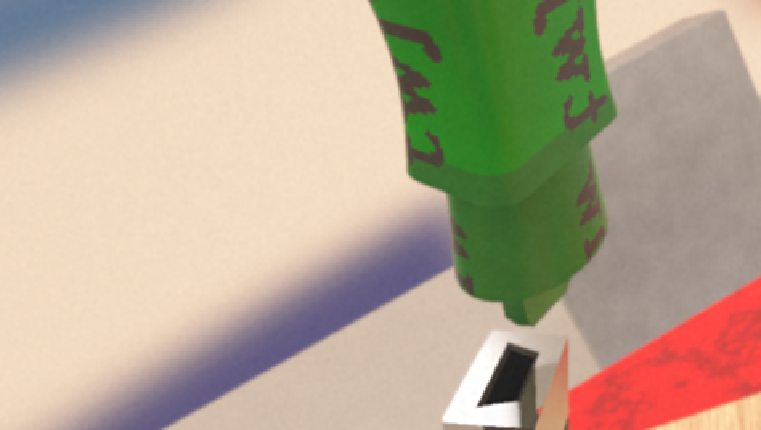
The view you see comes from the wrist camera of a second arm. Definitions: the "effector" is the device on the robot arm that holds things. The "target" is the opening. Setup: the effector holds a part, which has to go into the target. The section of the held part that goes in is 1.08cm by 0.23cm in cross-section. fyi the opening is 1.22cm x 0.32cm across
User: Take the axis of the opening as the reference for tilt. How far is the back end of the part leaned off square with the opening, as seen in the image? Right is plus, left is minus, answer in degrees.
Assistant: -6°
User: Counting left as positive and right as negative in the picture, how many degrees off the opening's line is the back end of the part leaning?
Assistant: 6°
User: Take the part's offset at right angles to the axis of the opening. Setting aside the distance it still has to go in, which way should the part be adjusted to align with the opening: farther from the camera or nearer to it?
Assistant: Nearer
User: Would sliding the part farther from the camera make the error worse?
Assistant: Yes
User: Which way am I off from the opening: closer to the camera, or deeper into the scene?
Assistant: Deeper into the scene.
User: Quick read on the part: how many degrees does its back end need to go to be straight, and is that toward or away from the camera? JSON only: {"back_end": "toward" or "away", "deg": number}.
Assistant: {"back_end": "away", "deg": 19}
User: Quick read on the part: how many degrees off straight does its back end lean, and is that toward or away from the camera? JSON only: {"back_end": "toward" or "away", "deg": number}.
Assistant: {"back_end": "toward", "deg": 19}
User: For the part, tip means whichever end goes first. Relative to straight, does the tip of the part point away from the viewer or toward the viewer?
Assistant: away
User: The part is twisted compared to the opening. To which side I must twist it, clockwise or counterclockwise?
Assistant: Counterclockwise
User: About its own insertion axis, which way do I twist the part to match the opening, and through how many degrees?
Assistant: Counterclockwise, through 26 degrees.
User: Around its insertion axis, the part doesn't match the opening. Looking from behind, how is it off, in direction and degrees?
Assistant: Clockwise by 26°
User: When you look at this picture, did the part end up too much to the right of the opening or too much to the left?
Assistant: right
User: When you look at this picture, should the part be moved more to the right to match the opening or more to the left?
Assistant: left
